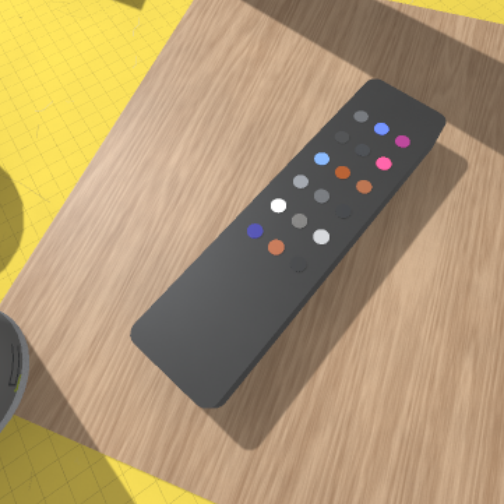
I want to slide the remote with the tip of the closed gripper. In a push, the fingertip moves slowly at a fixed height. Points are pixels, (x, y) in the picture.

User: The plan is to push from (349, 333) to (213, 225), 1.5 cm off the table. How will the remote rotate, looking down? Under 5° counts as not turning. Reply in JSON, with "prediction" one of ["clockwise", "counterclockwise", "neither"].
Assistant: {"prediction": "clockwise"}
